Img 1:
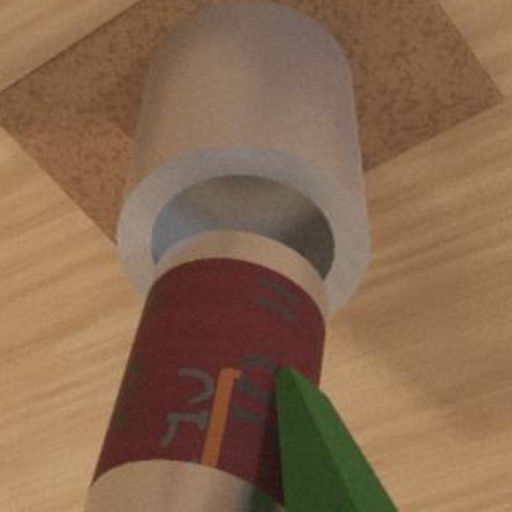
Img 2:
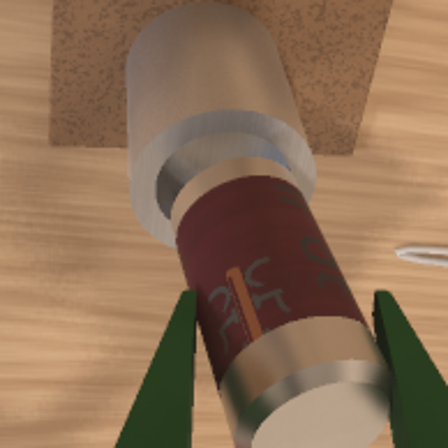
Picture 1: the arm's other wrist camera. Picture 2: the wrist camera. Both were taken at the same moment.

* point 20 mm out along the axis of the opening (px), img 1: [237, 347]
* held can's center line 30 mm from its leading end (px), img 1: [204, 463]
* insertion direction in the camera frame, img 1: [0.11, -0.55, 0.83]
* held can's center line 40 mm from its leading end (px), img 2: [302, 380]
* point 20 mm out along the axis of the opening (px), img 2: [236, 260]
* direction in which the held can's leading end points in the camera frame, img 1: [0.23, -0.60, 0.77]

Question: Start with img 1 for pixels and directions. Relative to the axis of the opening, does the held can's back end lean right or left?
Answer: left

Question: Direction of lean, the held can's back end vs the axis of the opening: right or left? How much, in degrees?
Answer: left, 7°
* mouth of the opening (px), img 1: [241, 248]

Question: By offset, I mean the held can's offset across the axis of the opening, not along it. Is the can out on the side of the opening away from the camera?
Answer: Yes

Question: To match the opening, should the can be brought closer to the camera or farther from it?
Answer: Closer
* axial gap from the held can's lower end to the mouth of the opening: 6.1 mm
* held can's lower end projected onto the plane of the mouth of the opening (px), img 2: [228, 181]
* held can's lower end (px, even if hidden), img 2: [232, 201]
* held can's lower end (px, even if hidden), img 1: [241, 285]

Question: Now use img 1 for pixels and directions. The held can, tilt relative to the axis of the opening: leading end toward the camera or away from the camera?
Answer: toward
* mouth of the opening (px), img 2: [223, 186]
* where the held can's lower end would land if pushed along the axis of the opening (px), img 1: [242, 257]
